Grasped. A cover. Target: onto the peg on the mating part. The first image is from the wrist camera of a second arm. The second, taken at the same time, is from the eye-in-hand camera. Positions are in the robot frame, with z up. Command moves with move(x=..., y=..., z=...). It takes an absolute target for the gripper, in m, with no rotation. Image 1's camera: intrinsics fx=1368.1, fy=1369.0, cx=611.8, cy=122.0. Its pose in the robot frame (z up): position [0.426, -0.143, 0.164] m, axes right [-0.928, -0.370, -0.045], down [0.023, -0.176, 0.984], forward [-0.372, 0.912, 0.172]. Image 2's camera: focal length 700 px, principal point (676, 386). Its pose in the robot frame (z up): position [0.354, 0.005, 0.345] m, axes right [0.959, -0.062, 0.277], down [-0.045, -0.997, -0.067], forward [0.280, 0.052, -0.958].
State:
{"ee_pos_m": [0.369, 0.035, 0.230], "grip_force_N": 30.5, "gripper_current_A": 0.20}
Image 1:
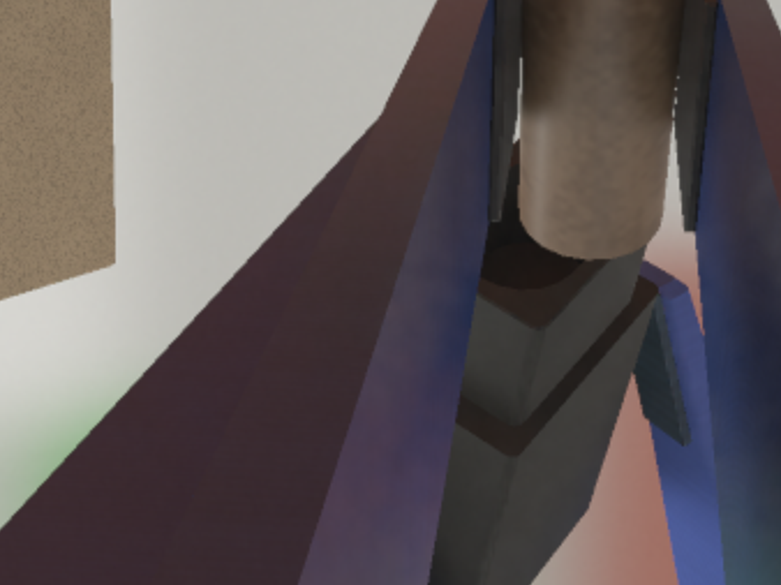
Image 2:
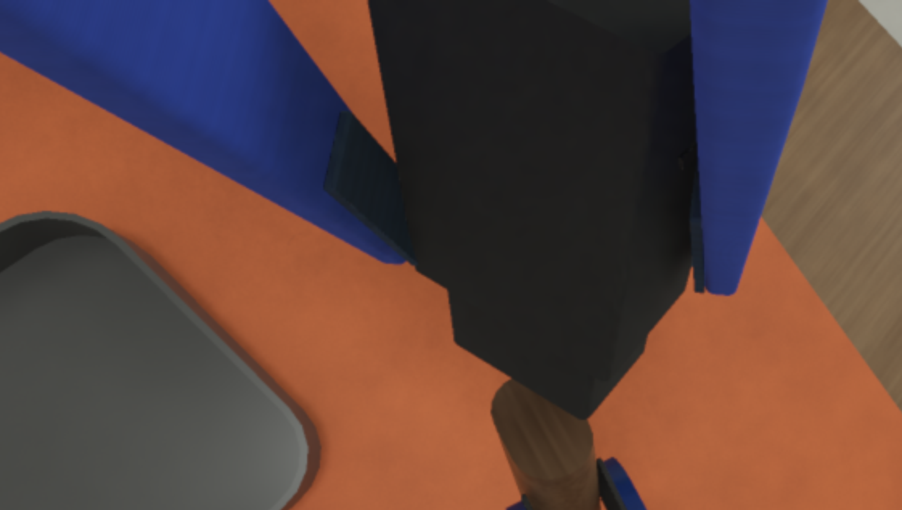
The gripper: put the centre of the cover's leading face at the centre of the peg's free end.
move(x=0.367, y=0.020, z=0.222)
